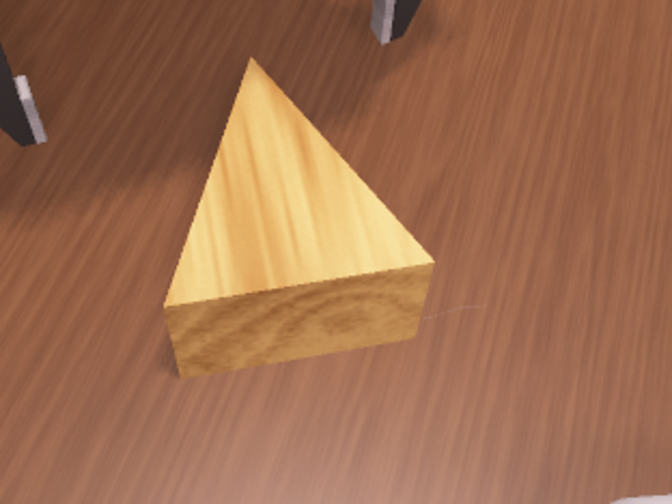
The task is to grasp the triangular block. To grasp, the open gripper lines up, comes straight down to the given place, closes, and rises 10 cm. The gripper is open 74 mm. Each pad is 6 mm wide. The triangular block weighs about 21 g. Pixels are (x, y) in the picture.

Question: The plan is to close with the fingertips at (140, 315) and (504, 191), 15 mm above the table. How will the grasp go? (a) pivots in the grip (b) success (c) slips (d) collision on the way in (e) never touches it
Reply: b
